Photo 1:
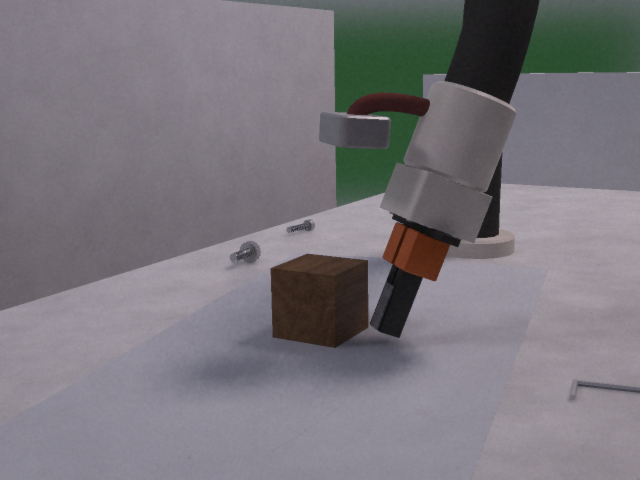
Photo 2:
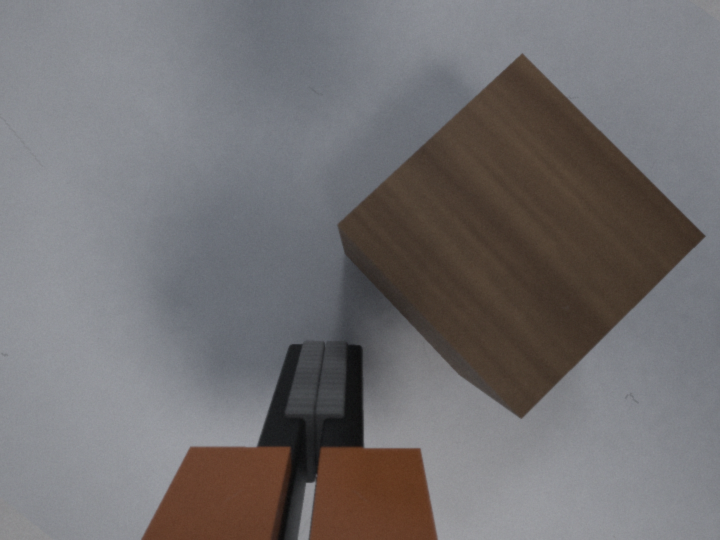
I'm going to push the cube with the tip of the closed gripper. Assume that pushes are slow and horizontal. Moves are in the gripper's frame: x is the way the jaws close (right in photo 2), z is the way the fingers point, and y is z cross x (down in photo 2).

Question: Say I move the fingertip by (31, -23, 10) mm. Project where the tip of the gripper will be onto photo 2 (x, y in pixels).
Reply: (422, 292)

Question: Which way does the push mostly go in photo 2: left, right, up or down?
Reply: right

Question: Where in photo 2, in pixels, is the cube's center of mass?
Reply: (484, 247)

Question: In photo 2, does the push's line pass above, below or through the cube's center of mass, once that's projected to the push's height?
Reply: Through it

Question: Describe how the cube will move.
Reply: It slides along with almost no turn.
